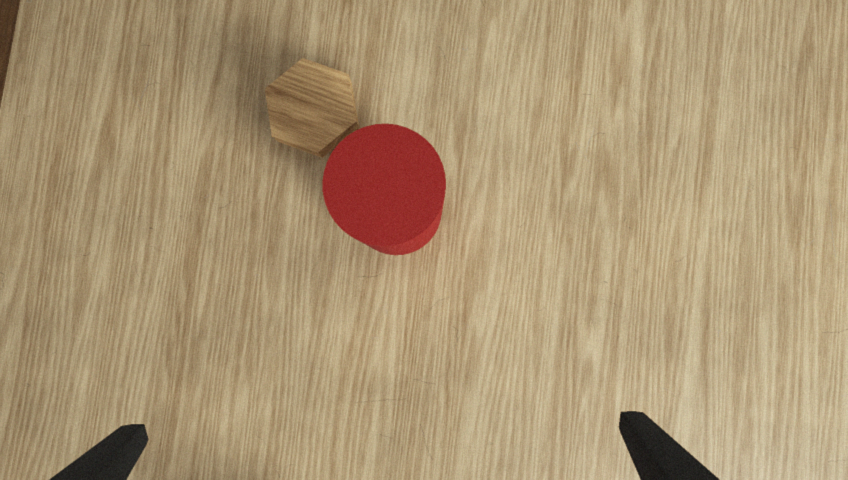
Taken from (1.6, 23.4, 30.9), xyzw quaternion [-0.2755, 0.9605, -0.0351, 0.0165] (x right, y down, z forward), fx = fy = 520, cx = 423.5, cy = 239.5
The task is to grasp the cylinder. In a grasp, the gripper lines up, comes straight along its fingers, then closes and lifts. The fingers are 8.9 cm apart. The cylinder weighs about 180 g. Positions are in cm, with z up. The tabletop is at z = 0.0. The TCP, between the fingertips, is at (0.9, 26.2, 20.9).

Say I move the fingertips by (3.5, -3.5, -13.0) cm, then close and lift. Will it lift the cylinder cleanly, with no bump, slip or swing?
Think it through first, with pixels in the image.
Open fingertips: (285, 234) and (485, 228)
Their height above the table: 8.0 cm
Way in: clear.
The fingers overlap it by 0.8 cm from their tips.
They meet a corner or a slope.
That's too steep for friction to hold.
Answer: No
